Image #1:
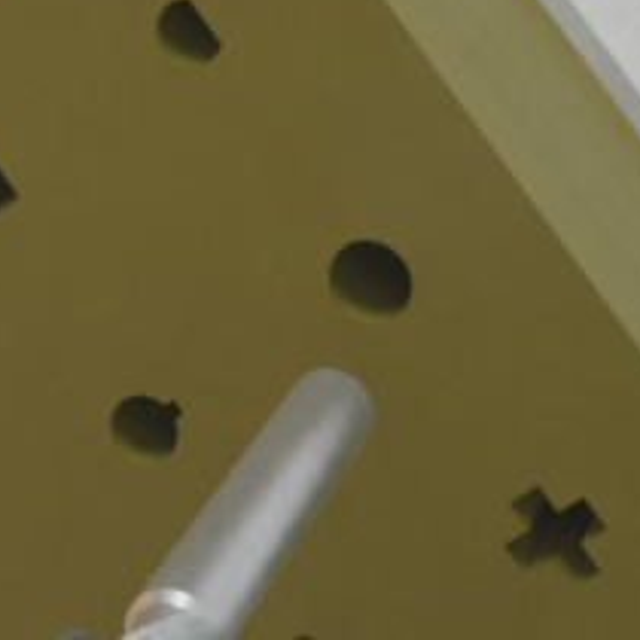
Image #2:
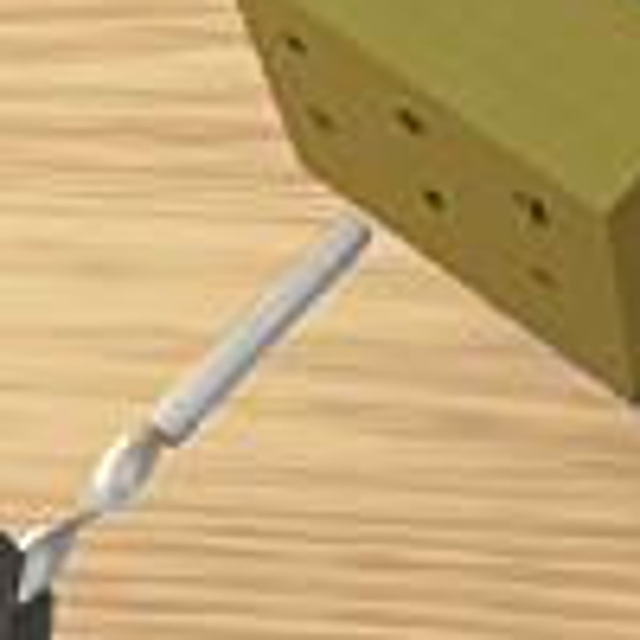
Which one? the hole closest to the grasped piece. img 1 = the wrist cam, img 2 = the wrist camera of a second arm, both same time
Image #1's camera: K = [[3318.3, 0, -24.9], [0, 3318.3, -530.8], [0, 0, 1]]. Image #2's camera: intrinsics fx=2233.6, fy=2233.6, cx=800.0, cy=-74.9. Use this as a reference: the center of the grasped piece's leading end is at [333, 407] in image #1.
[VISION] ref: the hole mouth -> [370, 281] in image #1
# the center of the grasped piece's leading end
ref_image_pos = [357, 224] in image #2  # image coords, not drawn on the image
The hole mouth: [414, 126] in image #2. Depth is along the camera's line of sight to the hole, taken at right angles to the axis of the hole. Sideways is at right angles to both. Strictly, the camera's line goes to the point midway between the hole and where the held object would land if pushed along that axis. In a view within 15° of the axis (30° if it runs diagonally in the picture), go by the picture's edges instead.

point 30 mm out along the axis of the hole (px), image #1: [199, 511]
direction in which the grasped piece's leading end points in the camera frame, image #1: [0.36, -0.11, 0.93]
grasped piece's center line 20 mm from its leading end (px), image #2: [207, 382]
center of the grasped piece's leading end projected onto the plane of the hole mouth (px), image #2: [435, 143]
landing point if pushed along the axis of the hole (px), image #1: [388, 329]
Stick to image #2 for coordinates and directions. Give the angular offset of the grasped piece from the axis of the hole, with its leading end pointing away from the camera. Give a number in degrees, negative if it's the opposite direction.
0
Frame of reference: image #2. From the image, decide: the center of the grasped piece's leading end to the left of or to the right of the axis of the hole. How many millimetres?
2.6 mm right
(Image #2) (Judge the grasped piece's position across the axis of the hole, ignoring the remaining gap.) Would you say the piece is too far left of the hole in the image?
No
